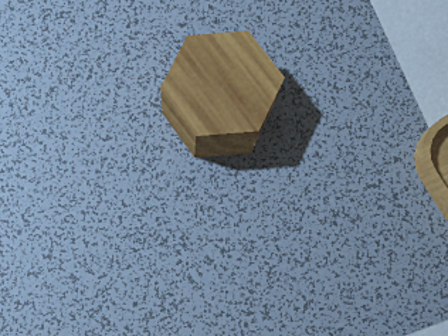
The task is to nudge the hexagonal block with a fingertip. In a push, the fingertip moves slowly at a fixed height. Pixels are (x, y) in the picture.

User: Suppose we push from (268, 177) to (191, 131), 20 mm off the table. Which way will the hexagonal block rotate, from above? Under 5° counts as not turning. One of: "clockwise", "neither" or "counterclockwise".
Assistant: clockwise
